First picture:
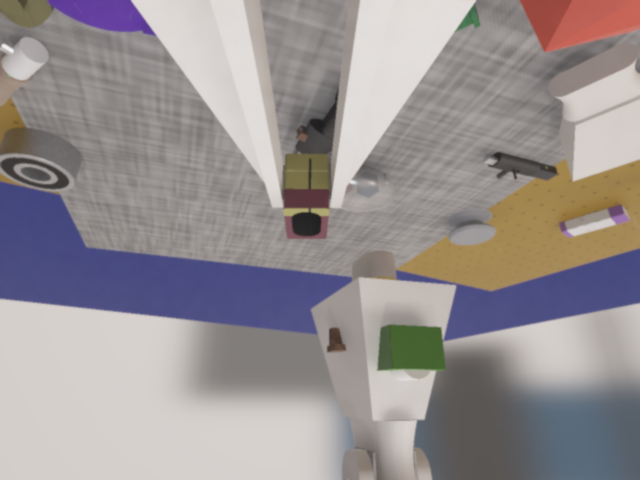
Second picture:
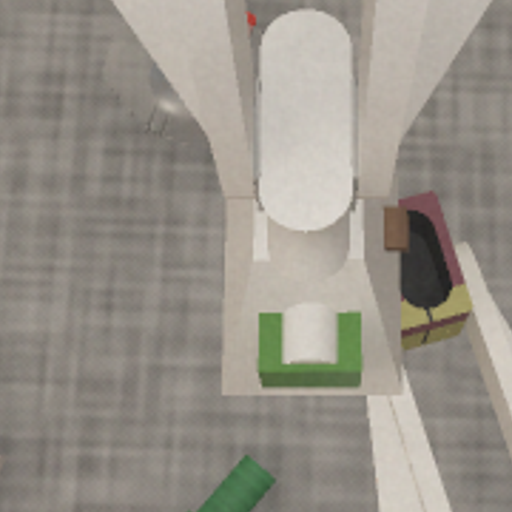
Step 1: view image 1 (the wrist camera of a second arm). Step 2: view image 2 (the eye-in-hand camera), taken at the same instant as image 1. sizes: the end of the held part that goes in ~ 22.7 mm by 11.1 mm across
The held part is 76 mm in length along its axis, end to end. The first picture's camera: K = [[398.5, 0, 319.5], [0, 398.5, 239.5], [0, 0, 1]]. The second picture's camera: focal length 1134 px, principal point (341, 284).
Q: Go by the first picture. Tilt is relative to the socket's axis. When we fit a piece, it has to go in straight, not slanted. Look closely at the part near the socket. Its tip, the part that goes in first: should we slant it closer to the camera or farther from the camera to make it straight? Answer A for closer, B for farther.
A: B
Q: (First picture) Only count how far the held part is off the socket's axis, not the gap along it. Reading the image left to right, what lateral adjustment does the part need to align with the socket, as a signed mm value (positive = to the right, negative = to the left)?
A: -24.8 mm
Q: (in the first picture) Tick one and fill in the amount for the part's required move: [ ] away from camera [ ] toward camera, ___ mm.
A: Away from camera, 2.3 mm
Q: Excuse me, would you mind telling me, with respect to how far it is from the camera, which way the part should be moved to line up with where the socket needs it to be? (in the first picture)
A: Farther from the camera
